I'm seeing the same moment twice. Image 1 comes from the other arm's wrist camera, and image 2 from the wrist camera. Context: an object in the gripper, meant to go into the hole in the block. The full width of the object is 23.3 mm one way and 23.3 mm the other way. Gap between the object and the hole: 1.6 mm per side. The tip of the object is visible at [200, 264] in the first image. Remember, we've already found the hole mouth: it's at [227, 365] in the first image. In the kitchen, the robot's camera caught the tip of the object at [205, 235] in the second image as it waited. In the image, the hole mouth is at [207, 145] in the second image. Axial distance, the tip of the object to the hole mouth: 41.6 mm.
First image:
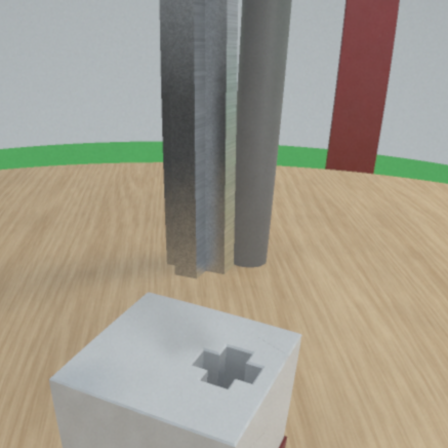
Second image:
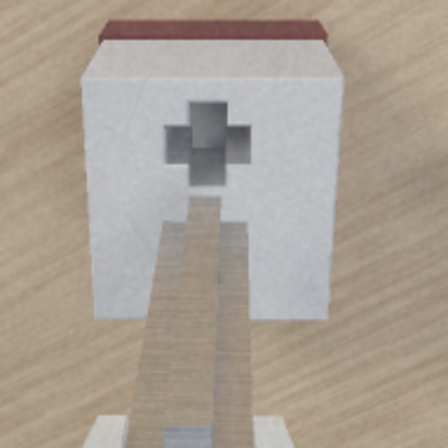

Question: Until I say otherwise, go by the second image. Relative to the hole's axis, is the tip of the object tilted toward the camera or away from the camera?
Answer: Toward
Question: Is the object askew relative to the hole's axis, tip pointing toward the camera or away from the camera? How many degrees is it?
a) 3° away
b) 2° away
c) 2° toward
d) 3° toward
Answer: d
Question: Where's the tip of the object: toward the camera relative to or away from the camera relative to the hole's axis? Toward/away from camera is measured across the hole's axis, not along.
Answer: Away
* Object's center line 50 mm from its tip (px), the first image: [198, 131]
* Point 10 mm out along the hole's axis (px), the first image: [228, 345]
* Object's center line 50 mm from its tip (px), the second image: [199, 323]
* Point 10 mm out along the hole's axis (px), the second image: [207, 154]
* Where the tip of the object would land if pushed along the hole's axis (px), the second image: [206, 189]
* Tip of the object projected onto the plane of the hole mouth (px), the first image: [196, 355]
